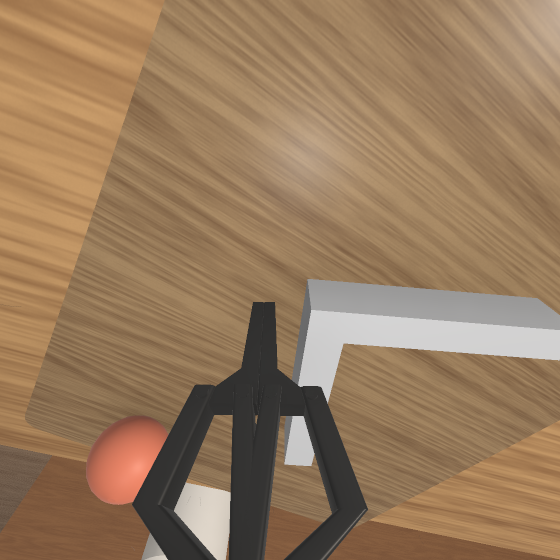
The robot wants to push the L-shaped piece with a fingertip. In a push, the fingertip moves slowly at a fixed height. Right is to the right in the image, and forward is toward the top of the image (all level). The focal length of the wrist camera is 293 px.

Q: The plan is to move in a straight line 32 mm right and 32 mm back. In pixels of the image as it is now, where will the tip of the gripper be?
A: (325, 357)

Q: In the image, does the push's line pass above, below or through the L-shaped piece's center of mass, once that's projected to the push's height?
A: Below it

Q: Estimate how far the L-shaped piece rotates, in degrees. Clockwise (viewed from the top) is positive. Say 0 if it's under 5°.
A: -12

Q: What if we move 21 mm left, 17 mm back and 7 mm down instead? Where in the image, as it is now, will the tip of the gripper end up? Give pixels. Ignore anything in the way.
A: (228, 326)

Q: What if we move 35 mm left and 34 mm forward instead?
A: (181, 245)
